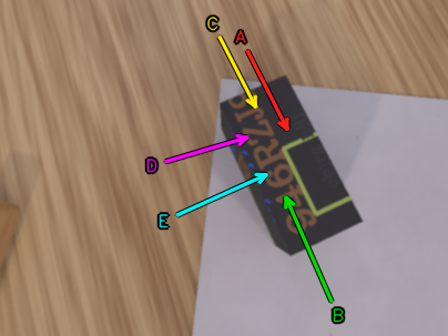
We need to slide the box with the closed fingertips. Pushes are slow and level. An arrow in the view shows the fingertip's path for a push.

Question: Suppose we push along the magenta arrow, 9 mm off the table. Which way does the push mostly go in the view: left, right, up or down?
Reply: right

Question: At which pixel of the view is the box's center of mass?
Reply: (279, 167)

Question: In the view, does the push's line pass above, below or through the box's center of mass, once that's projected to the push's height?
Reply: Above it

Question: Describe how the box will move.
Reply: It slides, and turns clockwise by about 20° (seen from above).
